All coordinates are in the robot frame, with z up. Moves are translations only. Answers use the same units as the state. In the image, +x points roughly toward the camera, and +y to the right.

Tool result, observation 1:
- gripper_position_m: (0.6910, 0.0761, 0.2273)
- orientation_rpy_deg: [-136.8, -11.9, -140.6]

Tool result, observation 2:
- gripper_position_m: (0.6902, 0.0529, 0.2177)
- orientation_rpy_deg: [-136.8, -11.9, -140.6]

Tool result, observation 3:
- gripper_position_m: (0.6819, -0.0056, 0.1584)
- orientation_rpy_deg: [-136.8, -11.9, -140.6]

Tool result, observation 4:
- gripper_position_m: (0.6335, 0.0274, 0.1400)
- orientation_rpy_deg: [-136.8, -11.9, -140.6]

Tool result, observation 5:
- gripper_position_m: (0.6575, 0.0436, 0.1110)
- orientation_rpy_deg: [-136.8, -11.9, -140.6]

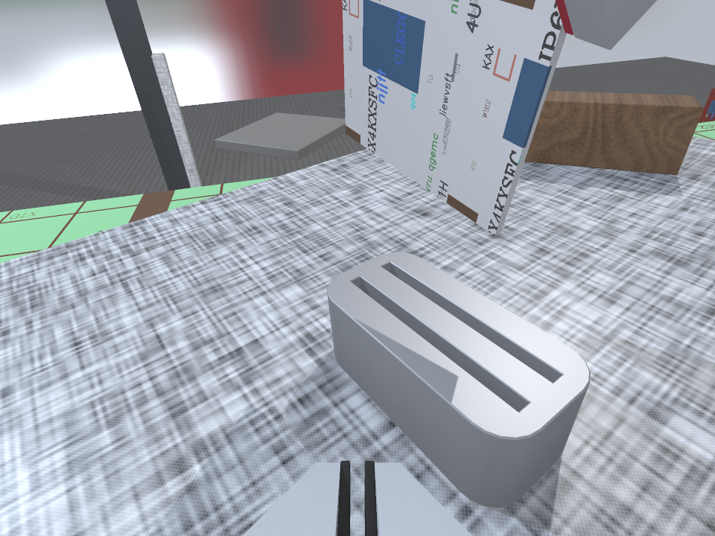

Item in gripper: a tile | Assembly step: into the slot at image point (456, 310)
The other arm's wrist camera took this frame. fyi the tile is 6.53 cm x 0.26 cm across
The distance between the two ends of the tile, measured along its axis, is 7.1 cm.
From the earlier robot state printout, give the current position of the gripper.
(0.6575, 0.0436, 0.1110)
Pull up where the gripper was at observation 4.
(0.6335, 0.0274, 0.1400)
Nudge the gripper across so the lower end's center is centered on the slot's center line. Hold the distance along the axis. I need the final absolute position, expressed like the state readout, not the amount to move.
(0.6786, 0.0581, 0.1110)
